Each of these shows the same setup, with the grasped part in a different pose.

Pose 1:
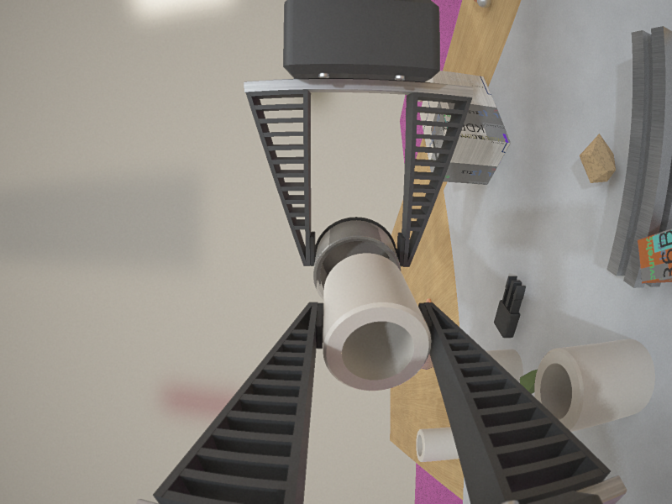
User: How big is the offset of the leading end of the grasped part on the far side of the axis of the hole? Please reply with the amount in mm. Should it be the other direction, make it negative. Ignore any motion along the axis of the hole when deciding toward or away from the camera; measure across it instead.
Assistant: -2.2
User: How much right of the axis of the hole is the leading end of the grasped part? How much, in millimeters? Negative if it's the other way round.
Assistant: 2.9
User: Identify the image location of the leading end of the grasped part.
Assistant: (365, 291)
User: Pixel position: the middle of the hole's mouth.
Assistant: (357, 277)
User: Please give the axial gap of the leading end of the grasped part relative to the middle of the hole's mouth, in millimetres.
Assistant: 19.6 mm

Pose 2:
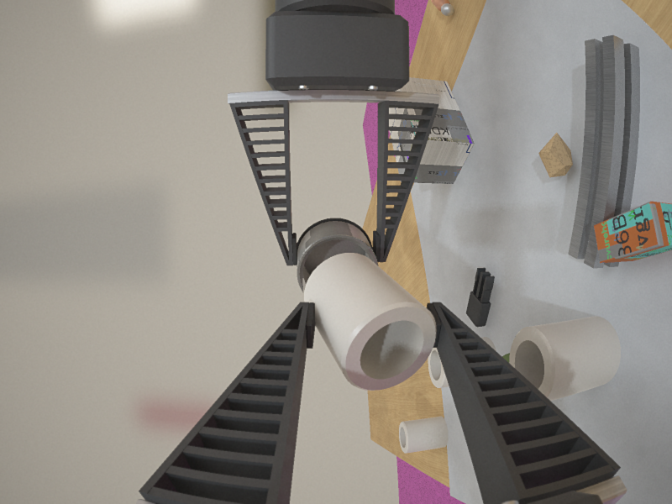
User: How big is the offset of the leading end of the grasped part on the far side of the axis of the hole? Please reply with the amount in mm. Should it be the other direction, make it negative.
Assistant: -7.2
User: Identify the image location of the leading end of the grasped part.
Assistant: (344, 291)
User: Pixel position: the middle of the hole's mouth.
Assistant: (338, 273)
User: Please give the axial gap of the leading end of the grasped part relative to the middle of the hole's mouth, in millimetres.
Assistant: 34.1 mm

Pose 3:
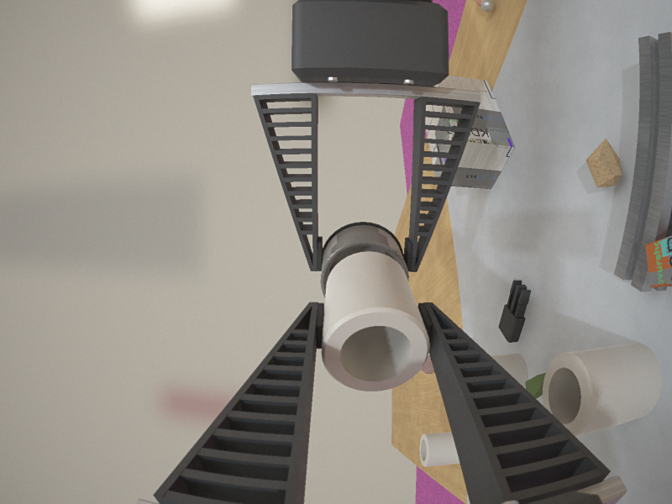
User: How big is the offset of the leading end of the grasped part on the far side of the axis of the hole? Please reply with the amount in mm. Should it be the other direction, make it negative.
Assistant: -5.3
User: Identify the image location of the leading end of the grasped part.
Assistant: (367, 289)
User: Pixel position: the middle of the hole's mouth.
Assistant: (365, 282)
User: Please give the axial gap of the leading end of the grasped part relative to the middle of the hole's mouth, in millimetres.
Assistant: 17.2 mm

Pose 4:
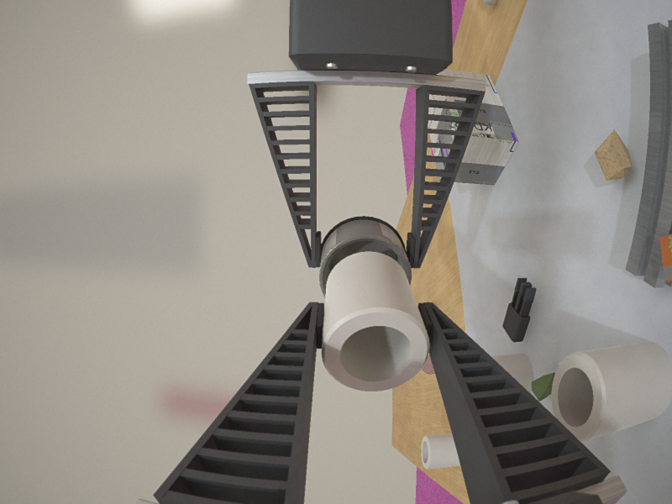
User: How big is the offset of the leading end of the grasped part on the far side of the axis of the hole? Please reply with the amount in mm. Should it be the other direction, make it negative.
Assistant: 0.0
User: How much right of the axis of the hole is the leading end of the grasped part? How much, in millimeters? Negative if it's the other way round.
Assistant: 0.0
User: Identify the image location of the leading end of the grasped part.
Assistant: (367, 289)
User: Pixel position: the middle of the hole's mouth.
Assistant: (365, 279)
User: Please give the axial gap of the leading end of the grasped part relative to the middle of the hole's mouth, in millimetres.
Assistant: 10.6 mm

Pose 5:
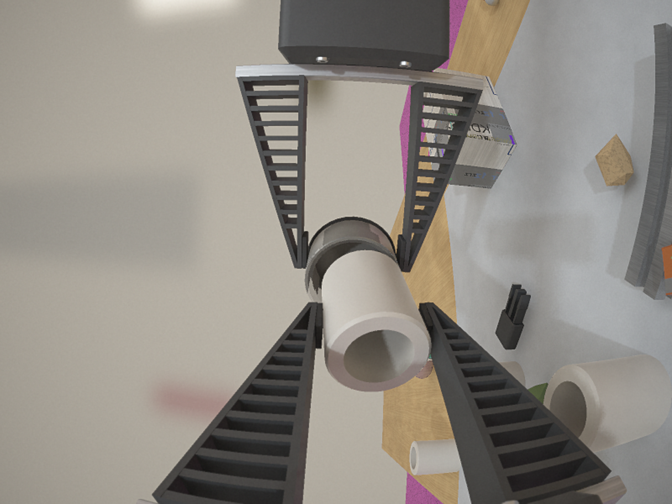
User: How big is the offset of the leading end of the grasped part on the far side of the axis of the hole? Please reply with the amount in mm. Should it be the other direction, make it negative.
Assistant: 1.0
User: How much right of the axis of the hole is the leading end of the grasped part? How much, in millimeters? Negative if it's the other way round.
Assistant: 4.4
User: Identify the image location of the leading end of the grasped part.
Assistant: (363, 287)
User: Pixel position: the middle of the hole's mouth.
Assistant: (353, 282)
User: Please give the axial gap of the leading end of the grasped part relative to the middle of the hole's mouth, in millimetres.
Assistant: 4.5 mm

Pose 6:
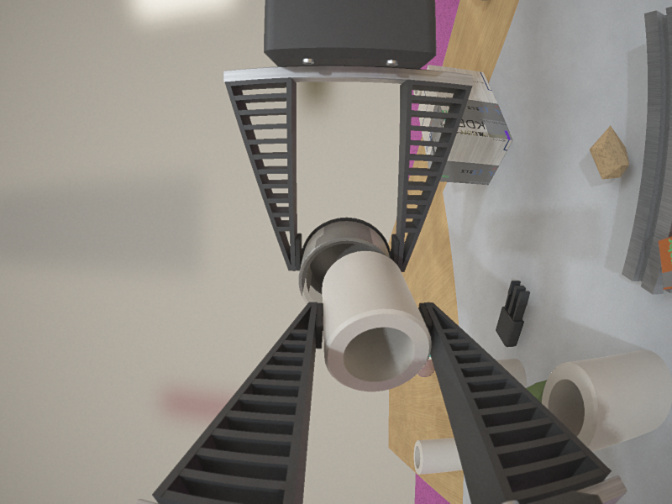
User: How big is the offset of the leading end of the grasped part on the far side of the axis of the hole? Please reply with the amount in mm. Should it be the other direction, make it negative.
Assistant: 1.5
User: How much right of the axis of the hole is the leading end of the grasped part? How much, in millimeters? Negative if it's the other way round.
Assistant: 7.5
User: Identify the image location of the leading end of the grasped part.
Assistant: (363, 288)
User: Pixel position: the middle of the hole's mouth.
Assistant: (346, 283)
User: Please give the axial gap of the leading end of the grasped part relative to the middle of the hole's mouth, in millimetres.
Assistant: 3.9 mm

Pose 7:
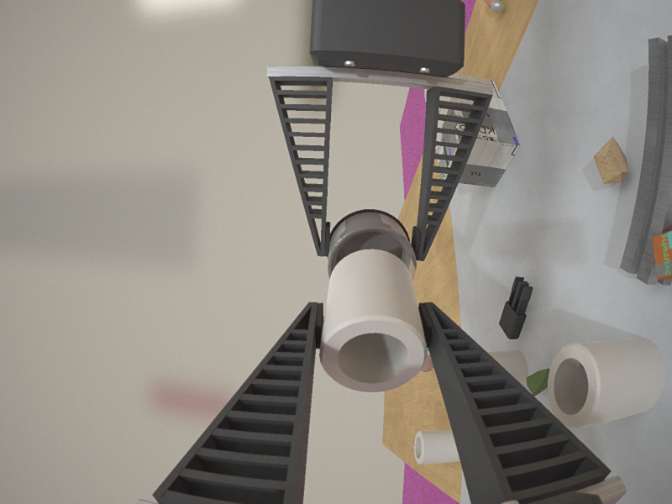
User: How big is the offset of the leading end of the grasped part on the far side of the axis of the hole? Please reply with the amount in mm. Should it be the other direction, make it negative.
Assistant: -0.7
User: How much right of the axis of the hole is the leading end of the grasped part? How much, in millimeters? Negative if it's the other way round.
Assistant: -2.4
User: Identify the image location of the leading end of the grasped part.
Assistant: (370, 286)
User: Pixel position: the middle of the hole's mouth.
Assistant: (372, 269)
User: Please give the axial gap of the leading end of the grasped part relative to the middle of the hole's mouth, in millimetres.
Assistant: 18.9 mm

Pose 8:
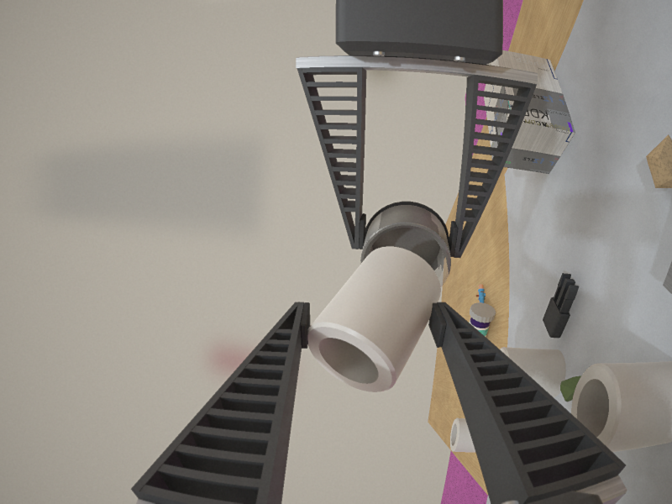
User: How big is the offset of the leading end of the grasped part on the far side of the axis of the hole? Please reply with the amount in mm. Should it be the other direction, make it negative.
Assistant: -2.1
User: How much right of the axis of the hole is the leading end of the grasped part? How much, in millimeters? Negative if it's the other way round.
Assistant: -2.0
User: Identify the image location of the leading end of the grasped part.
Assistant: (400, 281)
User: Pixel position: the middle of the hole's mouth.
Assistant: (405, 264)
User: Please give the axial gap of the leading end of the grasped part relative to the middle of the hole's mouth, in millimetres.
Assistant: 19.4 mm
